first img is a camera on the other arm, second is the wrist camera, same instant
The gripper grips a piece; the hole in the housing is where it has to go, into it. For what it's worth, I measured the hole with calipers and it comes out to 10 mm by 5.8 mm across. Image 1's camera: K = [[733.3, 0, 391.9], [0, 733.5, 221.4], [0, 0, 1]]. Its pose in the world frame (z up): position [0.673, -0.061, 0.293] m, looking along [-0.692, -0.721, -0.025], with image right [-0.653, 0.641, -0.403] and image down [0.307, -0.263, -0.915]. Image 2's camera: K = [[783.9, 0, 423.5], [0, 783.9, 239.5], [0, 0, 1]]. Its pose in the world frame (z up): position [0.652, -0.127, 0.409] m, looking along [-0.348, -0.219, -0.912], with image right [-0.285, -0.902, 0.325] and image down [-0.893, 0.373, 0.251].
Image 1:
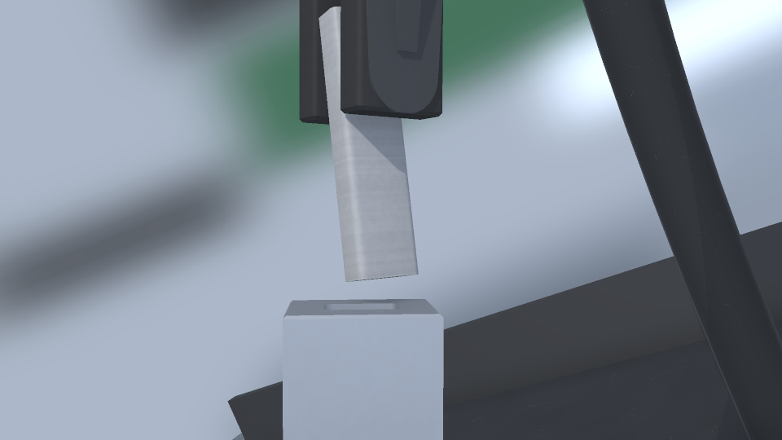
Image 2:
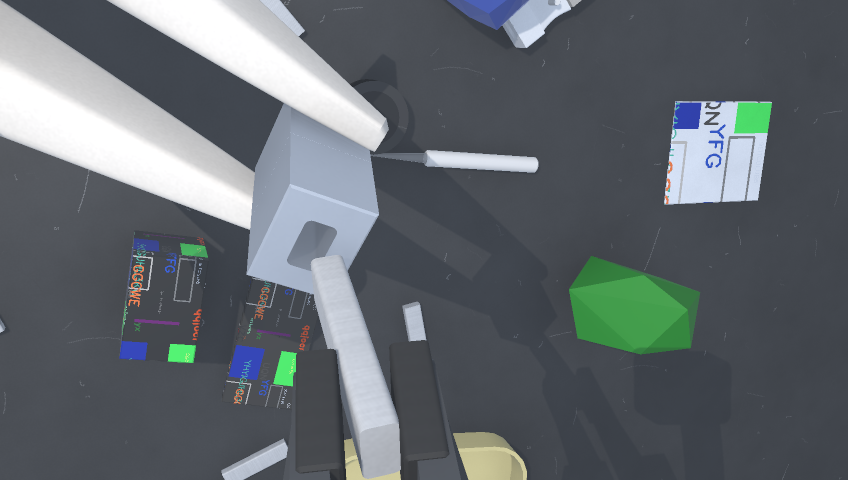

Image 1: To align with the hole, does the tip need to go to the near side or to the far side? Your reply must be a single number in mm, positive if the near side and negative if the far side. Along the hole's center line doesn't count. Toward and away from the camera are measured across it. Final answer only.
+4
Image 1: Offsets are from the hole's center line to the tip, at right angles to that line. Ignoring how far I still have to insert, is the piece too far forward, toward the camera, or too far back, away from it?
It's too far back.
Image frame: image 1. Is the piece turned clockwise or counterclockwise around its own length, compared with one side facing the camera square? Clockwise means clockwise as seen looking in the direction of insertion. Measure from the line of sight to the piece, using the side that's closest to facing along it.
counterclockwise
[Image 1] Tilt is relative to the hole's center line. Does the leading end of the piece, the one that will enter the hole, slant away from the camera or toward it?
toward
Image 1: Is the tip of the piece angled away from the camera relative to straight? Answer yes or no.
no
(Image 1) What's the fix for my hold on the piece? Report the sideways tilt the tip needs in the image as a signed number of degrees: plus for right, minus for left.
-5.9°
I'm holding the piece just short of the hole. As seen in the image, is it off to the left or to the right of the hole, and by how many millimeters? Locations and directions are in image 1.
To the right, 3 mm
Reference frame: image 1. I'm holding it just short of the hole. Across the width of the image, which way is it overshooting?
To the right.
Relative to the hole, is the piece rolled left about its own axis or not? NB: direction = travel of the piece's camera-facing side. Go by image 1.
no
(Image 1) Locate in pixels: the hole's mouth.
[361, 306]
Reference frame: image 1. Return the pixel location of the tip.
[382, 278]
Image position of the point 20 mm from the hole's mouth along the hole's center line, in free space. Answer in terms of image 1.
[361, 158]
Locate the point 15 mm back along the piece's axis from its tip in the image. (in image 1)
[371, 173]
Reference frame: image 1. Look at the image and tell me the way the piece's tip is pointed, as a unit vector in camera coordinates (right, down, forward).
[0.11, 0.99, -0.09]
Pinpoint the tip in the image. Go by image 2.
[328, 279]
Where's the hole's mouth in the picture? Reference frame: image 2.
[311, 246]
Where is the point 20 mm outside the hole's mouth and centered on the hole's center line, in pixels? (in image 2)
[313, 327]
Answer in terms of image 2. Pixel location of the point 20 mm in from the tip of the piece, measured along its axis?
[352, 358]
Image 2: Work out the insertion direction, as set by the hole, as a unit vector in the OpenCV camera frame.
[-0.13, -0.59, 0.79]
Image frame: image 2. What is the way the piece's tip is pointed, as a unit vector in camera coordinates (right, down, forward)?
[-0.28, -0.55, 0.79]
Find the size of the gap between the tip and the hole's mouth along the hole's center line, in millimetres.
3
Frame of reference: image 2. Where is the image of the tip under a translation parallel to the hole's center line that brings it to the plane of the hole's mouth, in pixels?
[328, 267]
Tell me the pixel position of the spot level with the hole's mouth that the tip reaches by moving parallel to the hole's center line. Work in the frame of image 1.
[382, 302]
